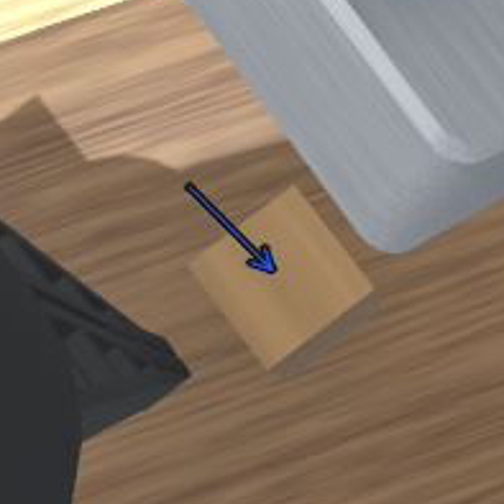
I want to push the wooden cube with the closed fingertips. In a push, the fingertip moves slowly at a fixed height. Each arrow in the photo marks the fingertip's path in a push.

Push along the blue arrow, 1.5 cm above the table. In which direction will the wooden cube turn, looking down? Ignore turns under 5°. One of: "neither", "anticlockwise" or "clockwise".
neither
